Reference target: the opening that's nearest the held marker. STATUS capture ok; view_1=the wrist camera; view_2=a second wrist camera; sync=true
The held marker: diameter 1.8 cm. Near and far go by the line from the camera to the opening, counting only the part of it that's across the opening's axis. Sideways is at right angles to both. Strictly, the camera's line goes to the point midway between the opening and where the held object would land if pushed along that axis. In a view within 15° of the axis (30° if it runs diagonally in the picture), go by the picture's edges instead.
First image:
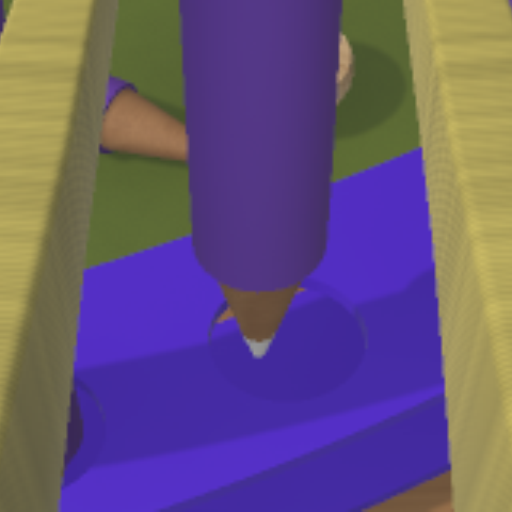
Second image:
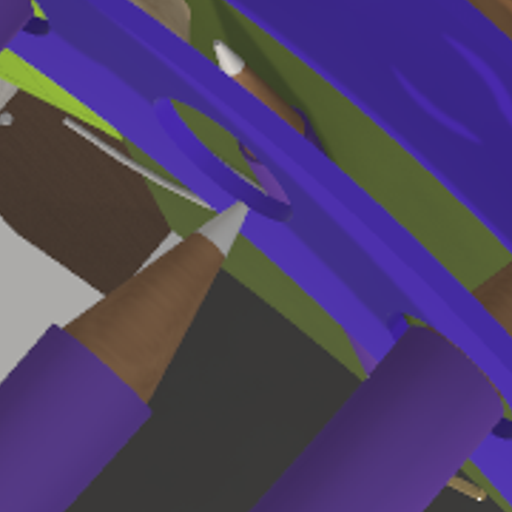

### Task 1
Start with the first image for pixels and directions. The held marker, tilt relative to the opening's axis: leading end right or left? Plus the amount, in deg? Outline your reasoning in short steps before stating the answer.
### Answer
Leading end at [258, 352]
50 mm back along its center line: [260, 148]
If it were straight, that would be at [260, 148]
The difference has a component of 0.3 px right
At about 8.15 px/mm, that's 0.3 / 8.15 = 0.0 mm
Its back end leans asin(0.0 / 50) = 0° that way
Final answer: 0°
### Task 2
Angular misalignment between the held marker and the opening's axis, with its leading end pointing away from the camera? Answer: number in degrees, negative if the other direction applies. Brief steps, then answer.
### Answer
Leading end at [258, 352]
50 mm back along its center line: [260, 148]
If it were straight, that would be at [260, 148]
The difference has a component of 0.0 px closer to the camera
At about 5.92 px/mm, that's 0.0 / 5.92 = 0.0 mm
Its back end leans asin(0.0 / 50) = 0° that way
Final answer: 0
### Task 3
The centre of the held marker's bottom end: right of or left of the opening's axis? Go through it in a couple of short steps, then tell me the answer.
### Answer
Leading end at [258, 352], opening at [287, 337]
Gap along the axis ≈ 4.0 mm
Pushed straight in, it lands at [258, 365]
Its miss has a component of 28.2 px left
Scale that way ≈ 6.52 px/mm
Offset = 28.2 / 6.52 = 4.3 mm
Final answer: Left
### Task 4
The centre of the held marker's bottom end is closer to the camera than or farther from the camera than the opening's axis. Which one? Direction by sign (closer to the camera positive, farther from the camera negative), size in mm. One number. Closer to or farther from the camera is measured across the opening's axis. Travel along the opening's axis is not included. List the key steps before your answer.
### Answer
The first image: leading end at [258, 352], opening at [287, 337]
The second image: leading end at [243, 205], opening at [222, 160]
Let g be the gap along the axis, d the offset away from the first image's camera, and s the offset to the right in the first image
s ≈ -4.3 mm
In the first image it looks -2.6 mm out along the axis: 0.53 g + 0.85 d + 0.02 s = -2.6
In the second image it looks 2.8 mm out along the axis: 0.96 g + 0.26 d - 0.1 s = 2.8
Solving: g = 3.9 mm, d = -5.4 mm
Final answer: +5.4
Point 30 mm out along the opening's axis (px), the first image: [291, 227]
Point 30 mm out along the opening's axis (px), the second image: [88, 315]
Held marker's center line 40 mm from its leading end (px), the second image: [57, 419]
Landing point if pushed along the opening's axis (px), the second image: [260, 185]
